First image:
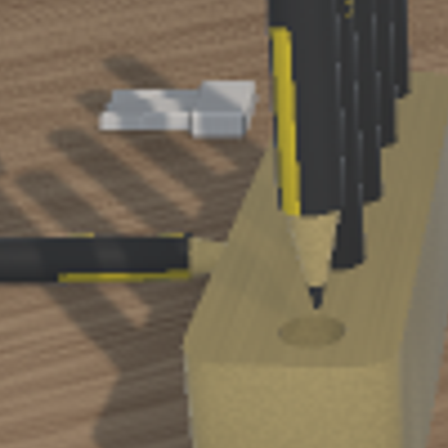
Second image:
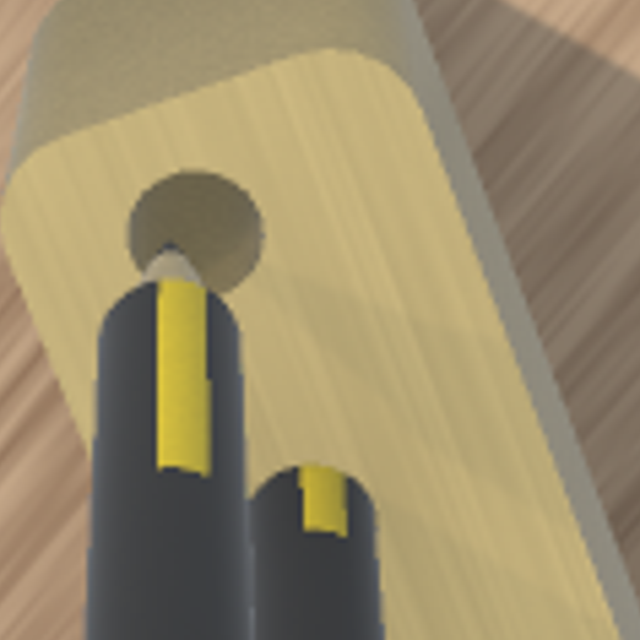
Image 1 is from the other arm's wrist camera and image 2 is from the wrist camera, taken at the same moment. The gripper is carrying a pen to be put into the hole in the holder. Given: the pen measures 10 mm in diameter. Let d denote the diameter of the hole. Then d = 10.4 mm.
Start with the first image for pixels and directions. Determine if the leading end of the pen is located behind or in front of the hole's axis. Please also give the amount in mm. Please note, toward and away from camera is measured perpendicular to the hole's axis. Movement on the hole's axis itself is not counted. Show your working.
The first image: leading end at x=317, y=307, hole at x=312, y=331
The second image: leading end at x=170, y=247, hole at x=195, y=235
Let g be the gap along the axis, d the offset away from the first image's camera, and s the offset to the right in the first image
s ≈ 1.1 mm
In the first image it looks 3.6 mm out along the axis: 0.88 g + 0.48 d = 3.6
In the second image it looks 1.0 mm out along the axis: 0.36 g + 0.79 d + 0.5 s = 1.0
Solving: g = 5.0 mm, d = -1.7 mm
Answer: in front, 1.7 mm
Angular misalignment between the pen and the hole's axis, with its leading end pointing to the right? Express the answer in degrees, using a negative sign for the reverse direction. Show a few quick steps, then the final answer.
Leading end at x=317, y=307
30 mm back along its center line: x=307, y=118
If it were straight, that would be at x=306, y=121
The difference has a component of 0.6 px to the right
At about 6.98 px/mm, that's 0.6 / 6.98 = 0.1 mm
Its back end leans asin(0.1 / 30) = 0° that way
Answer: 0
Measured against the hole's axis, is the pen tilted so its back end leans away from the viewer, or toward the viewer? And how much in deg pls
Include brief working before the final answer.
If it were straight, the pen would be seen about 62° from end-on
It's seen about 65° from end-on
Its back end leans 65 - 62 = 3° away from the viewer, so its leading end points toward the viewer
Answer: away, 3°
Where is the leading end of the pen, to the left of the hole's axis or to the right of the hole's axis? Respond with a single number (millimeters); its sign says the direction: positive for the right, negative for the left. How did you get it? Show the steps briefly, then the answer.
Leading end at x=317, y=307, hole at x=312, y=331
Gap along the axis ≈ 5.0 mm
Pushed straight in, it lands at x=319, y=336
Its miss has a component of 7.0 px to the right
Scale that way ≈ 6.61 px/mm
Offset = 7.0 / 6.61 = 1.1 mm
Answer: 1.1
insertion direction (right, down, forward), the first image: [0.04, 0.93, 0.36]
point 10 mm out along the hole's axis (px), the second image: x=193, y=285
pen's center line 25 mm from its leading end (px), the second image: x=169, y=398
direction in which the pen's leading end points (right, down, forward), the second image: [0.00, -0.29, 0.96]
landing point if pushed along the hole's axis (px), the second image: x=171, y=223
